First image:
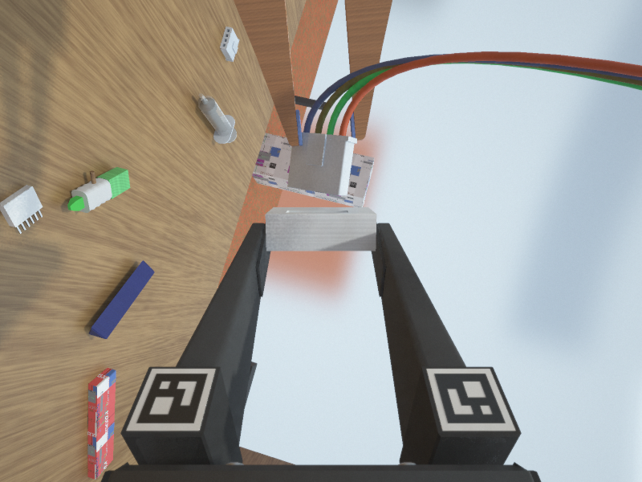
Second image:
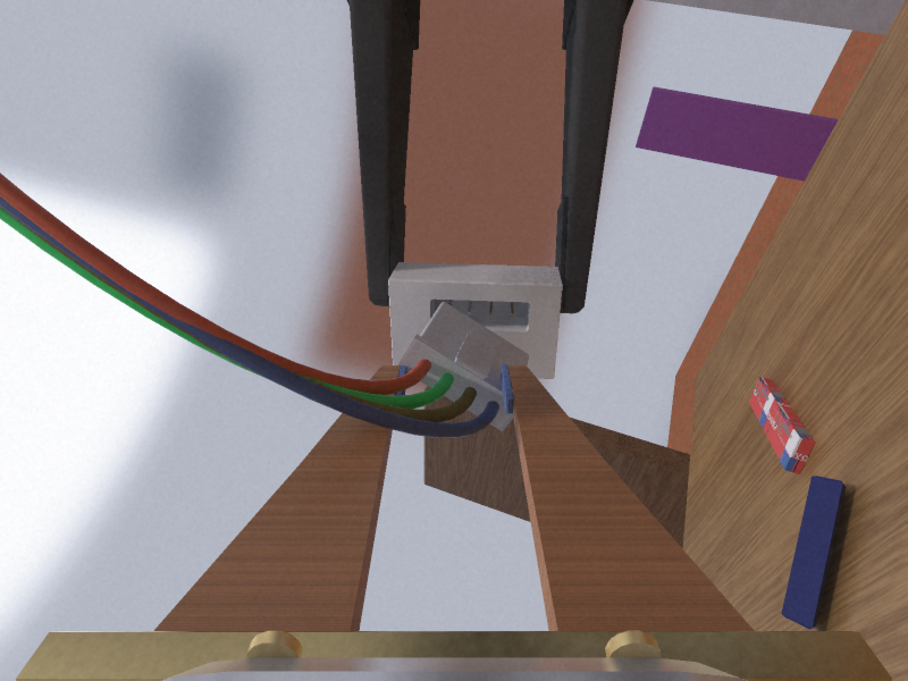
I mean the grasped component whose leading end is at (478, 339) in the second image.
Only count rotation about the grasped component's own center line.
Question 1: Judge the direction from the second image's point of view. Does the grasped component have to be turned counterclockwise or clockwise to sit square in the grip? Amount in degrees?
counterclockwise, 29.5°
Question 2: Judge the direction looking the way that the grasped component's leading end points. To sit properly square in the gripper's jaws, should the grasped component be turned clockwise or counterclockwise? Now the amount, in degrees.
counterclockwise, 29.5°
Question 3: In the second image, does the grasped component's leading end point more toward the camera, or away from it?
away
